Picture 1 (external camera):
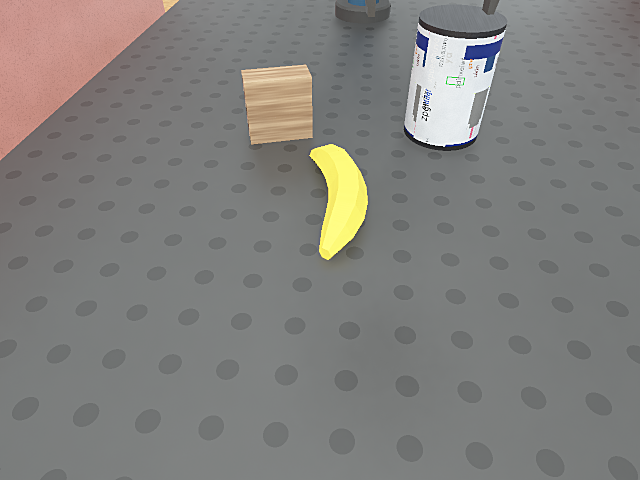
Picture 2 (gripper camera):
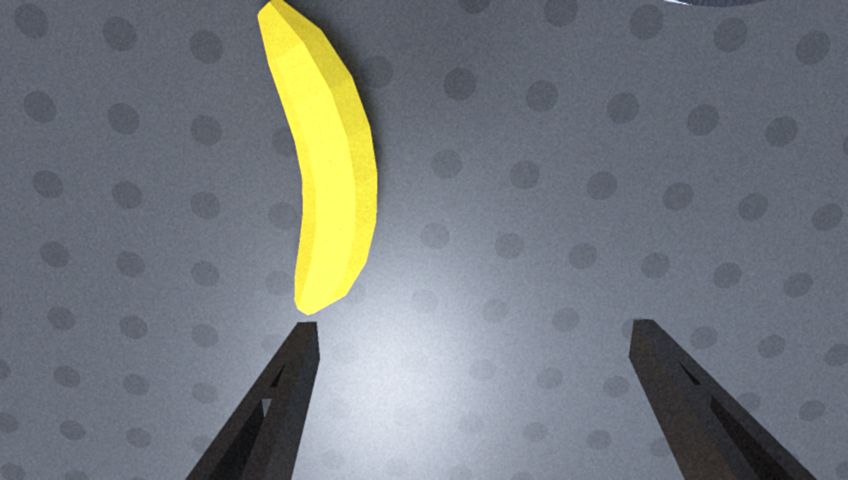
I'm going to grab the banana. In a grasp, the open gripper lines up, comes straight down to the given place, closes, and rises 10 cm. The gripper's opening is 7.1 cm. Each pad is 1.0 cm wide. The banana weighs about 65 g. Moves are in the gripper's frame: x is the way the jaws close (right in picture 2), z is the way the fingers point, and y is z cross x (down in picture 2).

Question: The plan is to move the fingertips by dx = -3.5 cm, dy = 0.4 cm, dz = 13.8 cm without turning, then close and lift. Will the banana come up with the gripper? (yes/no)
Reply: yes

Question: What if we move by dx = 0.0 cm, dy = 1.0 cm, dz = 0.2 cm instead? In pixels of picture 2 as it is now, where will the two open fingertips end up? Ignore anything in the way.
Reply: [323, 373] and [623, 371]

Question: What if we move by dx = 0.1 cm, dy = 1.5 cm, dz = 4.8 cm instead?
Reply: [349, 296] and [581, 294]

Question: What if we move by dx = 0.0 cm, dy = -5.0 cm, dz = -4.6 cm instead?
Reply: [232, 210] and [783, 205]

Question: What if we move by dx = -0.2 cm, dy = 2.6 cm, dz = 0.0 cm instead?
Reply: [317, 430] and [609, 429]
